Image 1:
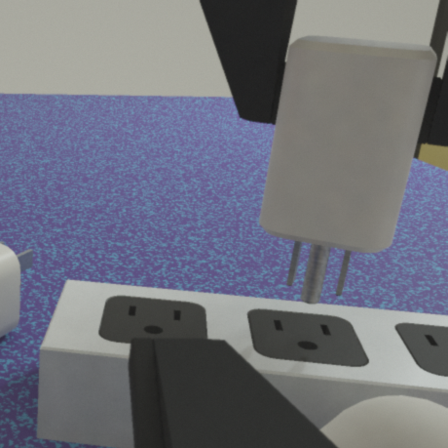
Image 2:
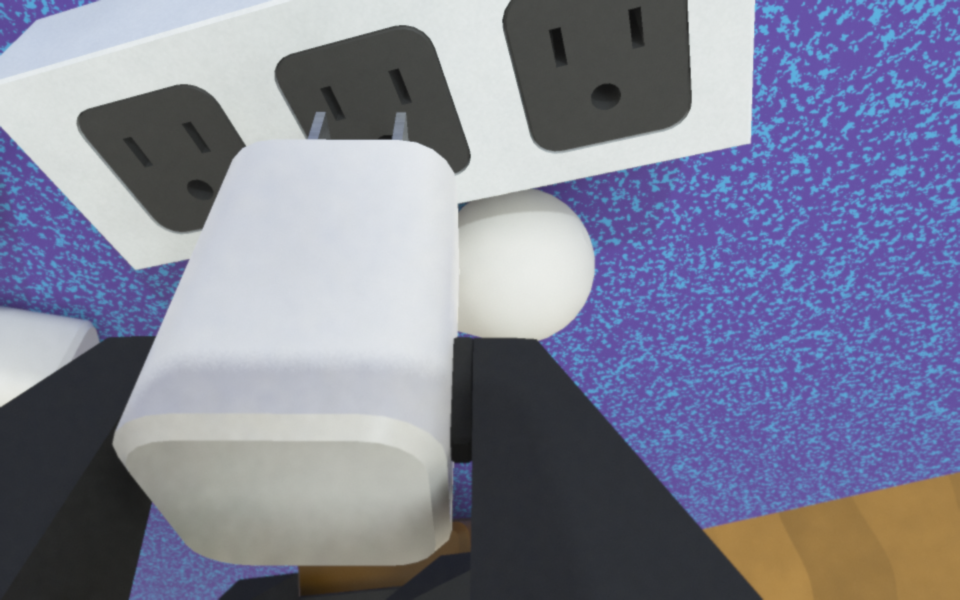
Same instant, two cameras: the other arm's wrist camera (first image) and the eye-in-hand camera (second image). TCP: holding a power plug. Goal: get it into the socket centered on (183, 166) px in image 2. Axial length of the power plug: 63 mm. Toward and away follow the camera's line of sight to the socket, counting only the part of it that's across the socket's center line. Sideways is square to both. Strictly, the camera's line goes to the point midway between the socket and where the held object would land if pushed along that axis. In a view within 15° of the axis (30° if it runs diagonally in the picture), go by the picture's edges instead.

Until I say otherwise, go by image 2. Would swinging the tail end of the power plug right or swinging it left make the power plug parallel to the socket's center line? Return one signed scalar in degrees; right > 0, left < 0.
0
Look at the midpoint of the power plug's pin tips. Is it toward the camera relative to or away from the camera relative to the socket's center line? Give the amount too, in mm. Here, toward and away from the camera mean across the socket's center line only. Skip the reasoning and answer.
Toward, 29 mm
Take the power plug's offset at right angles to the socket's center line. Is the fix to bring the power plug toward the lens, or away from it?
Away from the lens, 29 mm.
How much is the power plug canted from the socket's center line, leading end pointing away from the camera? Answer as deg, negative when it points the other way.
1
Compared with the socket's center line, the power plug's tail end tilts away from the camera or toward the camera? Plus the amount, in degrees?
Toward, 1°
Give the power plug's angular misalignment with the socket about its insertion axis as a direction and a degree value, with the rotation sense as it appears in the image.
clockwise 16 deg
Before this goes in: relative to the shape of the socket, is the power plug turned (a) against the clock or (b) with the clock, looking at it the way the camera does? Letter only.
b
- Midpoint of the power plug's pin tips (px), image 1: x=312, y=293
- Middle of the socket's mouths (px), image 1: x=154, y=320
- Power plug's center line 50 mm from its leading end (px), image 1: x=352, y=100
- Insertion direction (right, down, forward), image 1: [-0.04, 0.92, 0.40]
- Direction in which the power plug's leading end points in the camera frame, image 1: [-0.06, 0.92, 0.39]
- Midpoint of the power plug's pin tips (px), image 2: x=367, y=154
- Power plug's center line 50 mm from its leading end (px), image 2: x=317, y=405
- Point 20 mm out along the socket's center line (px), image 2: x=146, y=236
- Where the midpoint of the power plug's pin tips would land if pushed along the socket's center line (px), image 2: x=376, y=115
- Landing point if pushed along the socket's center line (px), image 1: x=304, y=334
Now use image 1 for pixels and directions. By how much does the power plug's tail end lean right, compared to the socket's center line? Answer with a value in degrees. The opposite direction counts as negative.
1
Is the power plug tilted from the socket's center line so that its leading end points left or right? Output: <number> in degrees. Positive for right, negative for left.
-1
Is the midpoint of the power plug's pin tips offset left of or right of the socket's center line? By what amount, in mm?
Right, 40 mm
